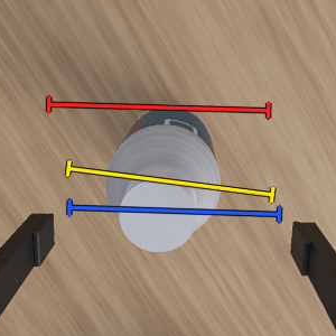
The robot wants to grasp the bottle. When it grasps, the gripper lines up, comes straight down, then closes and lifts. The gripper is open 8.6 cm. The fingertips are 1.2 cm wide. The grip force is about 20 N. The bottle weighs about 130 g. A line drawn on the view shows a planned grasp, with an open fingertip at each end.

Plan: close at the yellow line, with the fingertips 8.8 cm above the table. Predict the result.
It's held firmly, and lifts cleanly.
